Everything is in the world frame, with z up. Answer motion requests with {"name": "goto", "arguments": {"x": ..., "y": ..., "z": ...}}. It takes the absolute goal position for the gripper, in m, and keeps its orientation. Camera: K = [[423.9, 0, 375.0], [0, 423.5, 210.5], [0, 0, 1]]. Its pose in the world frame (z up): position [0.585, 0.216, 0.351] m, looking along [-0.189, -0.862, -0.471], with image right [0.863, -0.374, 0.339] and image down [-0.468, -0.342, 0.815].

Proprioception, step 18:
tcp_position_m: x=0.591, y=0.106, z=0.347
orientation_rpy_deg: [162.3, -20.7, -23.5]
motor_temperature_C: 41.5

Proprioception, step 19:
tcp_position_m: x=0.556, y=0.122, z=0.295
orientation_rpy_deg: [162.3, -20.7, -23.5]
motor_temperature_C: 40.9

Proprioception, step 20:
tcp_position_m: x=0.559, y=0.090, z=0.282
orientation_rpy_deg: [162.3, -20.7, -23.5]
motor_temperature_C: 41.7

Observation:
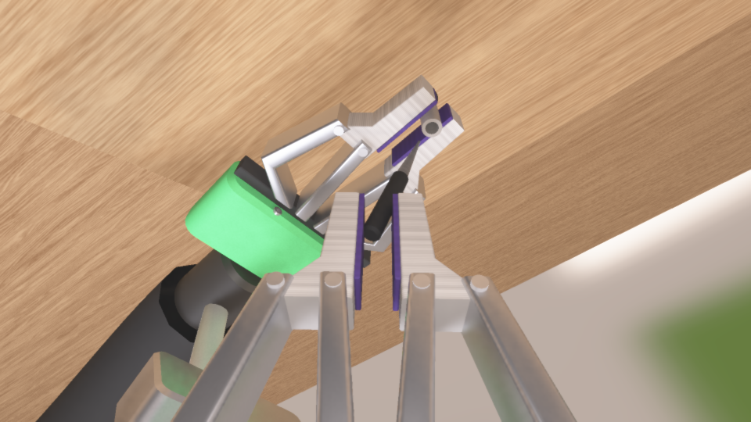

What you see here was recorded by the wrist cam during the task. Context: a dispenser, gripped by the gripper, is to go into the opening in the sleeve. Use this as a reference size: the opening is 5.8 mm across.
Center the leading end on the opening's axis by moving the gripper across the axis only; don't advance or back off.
{"name": "goto", "arguments": {"x": 0.566, "y": 0.093, "z": 0.282}}
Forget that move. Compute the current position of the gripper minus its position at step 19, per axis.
x=0.003, y=-0.032, z=-0.013
